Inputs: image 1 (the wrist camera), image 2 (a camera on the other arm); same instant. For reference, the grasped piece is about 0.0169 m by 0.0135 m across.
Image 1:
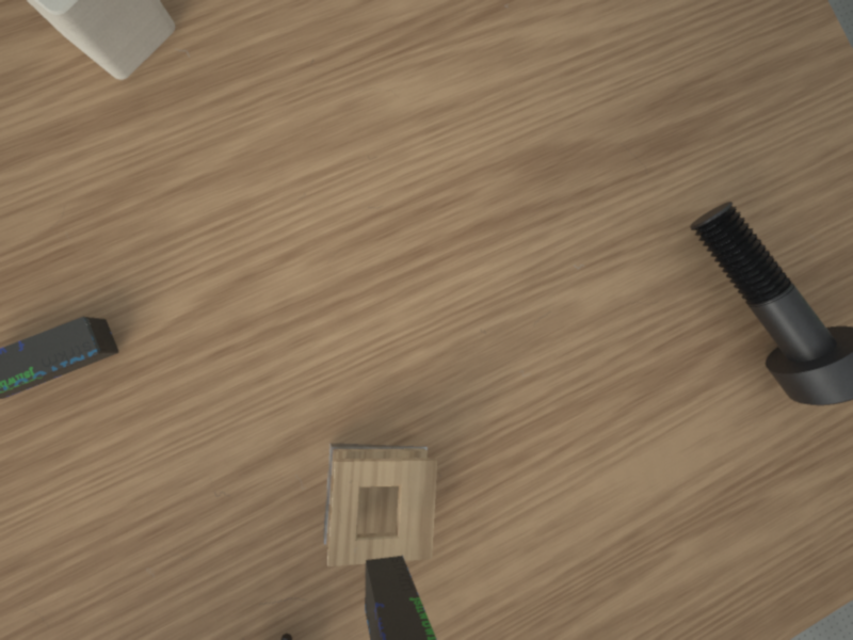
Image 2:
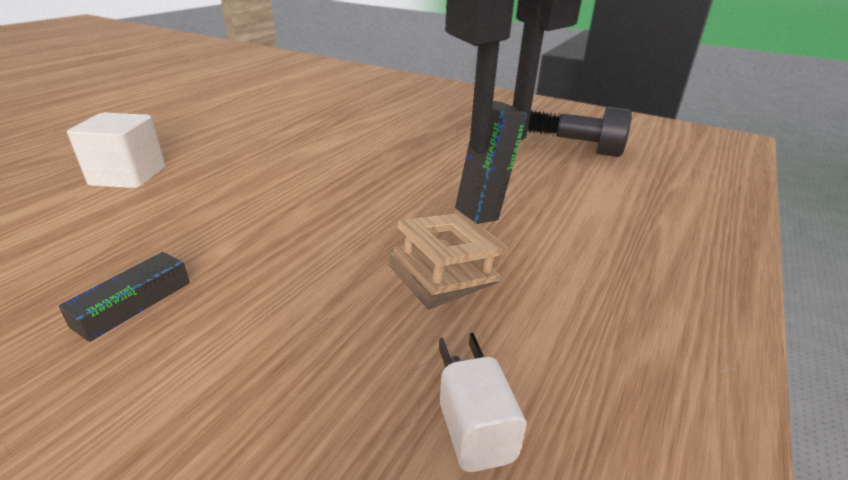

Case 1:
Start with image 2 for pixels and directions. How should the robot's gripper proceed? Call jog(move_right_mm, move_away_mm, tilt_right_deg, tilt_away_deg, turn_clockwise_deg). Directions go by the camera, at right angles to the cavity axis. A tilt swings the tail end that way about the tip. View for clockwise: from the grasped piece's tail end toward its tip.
jog(-10.7, 12.5, 0, 0, 3)
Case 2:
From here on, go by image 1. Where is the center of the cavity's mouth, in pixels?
(379,512)
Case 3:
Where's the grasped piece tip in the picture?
(383,580)
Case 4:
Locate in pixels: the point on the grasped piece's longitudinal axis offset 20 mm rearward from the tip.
(393,616)
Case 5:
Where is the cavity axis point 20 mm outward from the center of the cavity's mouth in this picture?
(387,534)
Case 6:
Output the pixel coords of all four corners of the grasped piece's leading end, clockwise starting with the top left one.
(367,560), (400,556), (399,600), (366,605)
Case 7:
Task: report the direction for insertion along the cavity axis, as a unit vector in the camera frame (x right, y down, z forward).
[-0.26, 0.06, 0.96]
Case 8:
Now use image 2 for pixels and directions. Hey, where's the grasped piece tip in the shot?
(476,215)
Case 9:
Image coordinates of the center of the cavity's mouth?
(449,234)
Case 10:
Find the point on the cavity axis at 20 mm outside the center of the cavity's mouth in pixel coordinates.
(457,199)
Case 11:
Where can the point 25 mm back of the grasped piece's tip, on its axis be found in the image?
(488,165)
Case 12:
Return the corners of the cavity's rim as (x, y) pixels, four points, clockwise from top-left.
(425,227), (451,223), (473,241), (446,245)
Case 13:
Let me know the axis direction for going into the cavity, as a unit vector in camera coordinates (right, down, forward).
[-0.17, 0.87, 0.47]
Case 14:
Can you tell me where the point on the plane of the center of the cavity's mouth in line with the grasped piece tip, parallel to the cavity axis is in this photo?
(467,250)
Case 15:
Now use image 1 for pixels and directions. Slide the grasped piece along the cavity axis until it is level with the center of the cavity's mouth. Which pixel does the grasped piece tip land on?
(376,554)
